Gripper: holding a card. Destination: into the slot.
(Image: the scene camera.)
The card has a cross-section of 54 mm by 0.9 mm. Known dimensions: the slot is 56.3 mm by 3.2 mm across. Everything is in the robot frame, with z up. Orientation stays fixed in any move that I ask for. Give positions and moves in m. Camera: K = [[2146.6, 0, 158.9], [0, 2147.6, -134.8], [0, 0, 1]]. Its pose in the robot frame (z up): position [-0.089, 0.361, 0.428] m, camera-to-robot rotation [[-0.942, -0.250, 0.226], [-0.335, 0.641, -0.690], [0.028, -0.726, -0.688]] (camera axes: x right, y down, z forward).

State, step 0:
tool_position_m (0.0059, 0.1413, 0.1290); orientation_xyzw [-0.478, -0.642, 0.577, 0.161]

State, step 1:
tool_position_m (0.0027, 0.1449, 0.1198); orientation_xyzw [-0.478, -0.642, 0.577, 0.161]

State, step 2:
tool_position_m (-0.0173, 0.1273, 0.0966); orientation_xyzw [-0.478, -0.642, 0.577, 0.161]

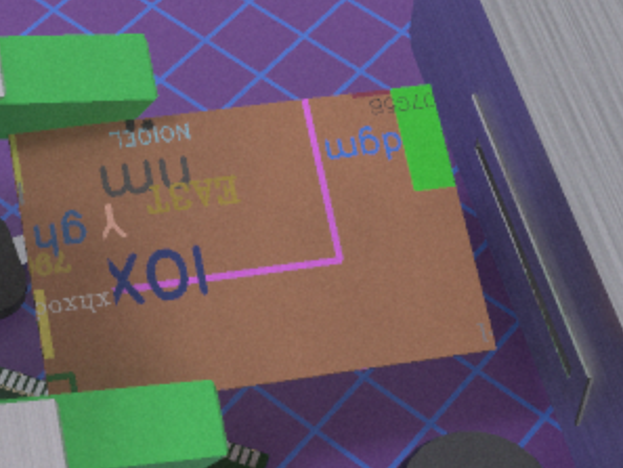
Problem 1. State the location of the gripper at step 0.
(0.0059, 0.1413, 0.1290)
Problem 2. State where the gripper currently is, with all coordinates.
(-0.0173, 0.1273, 0.0966)
